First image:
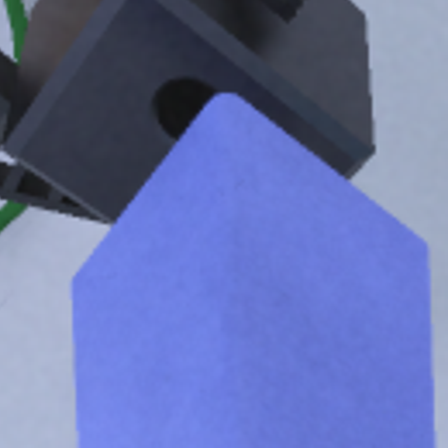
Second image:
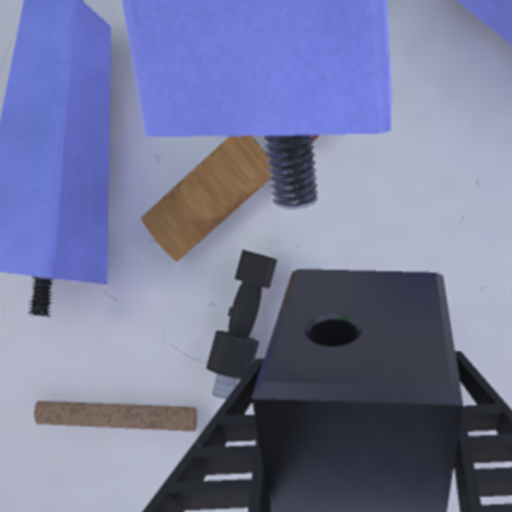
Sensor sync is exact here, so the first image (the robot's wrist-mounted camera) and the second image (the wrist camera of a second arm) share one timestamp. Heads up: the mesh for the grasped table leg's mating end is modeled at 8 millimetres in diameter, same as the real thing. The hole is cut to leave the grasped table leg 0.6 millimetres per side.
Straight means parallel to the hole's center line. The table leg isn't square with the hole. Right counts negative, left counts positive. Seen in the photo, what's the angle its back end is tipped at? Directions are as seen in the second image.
2°

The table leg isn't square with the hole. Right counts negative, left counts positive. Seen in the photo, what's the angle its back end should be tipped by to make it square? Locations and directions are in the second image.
-2°

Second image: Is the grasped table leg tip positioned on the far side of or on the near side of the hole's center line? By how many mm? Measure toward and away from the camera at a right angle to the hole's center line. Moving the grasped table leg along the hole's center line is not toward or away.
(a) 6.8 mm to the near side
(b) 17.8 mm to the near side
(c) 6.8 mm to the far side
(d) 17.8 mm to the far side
c

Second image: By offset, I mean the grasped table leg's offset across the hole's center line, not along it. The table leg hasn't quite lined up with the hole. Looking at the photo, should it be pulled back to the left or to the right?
It should be pulled back to the right.

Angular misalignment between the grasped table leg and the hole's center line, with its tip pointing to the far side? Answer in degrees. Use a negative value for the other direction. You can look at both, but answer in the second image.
-1
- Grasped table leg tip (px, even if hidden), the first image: [247, 201]
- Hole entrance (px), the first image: [188, 115]
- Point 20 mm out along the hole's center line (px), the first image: [182, 197]
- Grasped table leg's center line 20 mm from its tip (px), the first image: [250, 294]
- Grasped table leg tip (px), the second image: [295, 201]
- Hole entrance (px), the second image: [333, 329]
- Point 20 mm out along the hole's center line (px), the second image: [329, 230]
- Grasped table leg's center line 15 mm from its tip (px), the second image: [285, 108]
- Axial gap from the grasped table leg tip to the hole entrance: 22.6 mm
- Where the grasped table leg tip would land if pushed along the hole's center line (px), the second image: [304, 310]
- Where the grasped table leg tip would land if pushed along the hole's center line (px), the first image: [249, 107]

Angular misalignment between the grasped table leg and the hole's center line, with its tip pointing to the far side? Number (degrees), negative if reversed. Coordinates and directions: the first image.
1
